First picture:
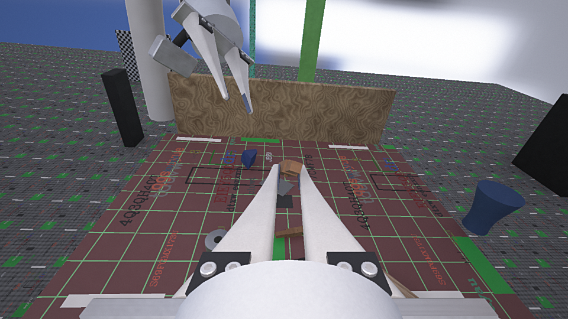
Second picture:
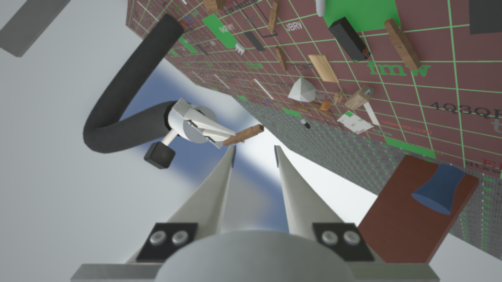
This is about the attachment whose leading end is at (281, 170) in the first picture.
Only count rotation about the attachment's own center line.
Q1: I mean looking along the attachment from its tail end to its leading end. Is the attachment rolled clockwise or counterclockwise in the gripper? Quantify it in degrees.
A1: 18 degrees clockwise

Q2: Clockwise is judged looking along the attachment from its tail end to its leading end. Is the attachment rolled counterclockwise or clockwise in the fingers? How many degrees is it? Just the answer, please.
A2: 18 degrees clockwise
